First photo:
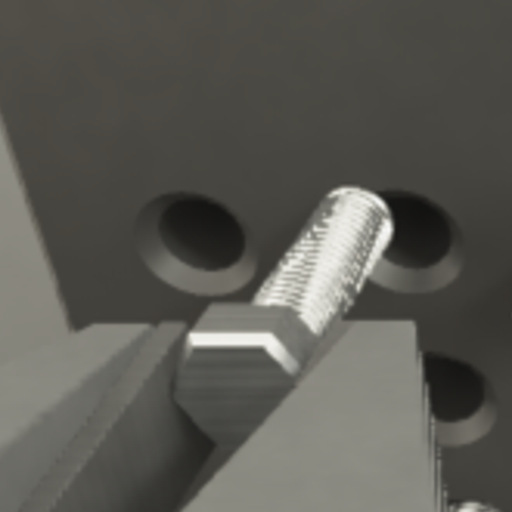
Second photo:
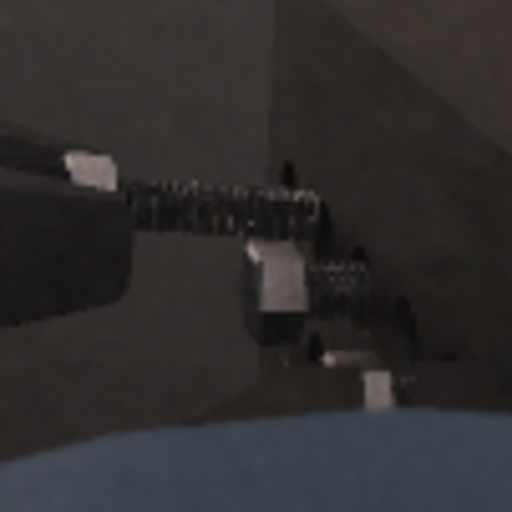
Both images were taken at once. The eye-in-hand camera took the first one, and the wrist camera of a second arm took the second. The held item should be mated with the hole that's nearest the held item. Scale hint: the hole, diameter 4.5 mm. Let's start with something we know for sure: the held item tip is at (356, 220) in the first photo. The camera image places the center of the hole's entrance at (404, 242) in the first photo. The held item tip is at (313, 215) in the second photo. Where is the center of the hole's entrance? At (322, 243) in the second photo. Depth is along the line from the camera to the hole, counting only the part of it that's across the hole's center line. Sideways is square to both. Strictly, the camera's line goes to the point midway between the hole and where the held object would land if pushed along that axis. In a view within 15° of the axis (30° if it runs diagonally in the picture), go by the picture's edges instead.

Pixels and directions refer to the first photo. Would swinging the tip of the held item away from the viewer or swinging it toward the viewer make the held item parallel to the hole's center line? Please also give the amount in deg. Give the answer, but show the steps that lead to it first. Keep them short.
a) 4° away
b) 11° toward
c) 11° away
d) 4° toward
If it were straight, the held item would be seen about 35° from end-on
It's seen about 31° from end-on
Its tail end leans 35 - 31 = 4° toward the viewer, so its tip points away from the viewer
So: d
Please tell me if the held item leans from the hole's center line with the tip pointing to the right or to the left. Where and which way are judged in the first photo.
right
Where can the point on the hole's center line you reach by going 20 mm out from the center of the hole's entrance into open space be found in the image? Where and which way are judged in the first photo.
(293, 467)
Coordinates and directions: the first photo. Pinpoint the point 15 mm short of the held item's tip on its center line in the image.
(265, 360)
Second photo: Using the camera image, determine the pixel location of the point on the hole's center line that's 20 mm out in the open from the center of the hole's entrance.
(47, 249)
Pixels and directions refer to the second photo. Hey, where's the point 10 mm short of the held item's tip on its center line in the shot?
(179, 207)
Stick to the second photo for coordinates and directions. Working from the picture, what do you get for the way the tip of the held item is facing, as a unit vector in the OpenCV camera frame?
[0.95, 0.04, 0.30]
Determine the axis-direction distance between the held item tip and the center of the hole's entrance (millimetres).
0.3 mm
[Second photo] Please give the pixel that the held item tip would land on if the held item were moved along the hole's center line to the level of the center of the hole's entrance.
(316, 215)
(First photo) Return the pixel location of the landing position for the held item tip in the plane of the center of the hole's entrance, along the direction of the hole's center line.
(357, 217)
